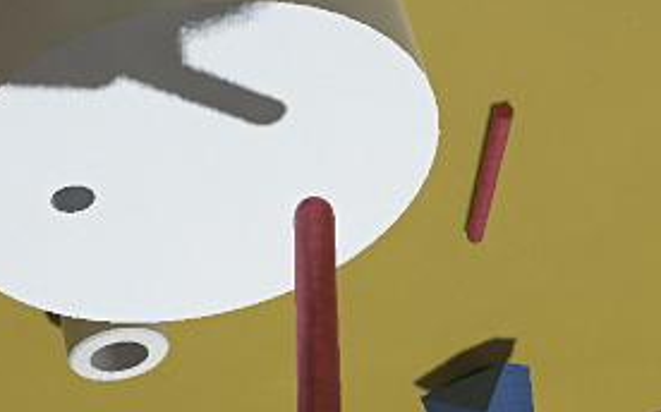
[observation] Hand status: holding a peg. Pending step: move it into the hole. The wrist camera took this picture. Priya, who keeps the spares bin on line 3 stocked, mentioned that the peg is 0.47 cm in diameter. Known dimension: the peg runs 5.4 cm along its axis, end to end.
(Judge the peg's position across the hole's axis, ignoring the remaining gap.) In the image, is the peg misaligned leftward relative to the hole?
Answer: No
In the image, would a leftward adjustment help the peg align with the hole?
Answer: Yes
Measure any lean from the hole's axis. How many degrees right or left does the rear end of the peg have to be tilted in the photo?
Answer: 12° right.
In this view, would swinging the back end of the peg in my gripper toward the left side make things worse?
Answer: Yes
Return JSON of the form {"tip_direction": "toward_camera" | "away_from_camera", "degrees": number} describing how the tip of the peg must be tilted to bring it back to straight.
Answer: {"tip_direction": "toward_camera", "degrees": 7}
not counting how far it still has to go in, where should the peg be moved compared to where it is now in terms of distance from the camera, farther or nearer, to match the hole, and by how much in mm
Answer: farther, 4.0 mm
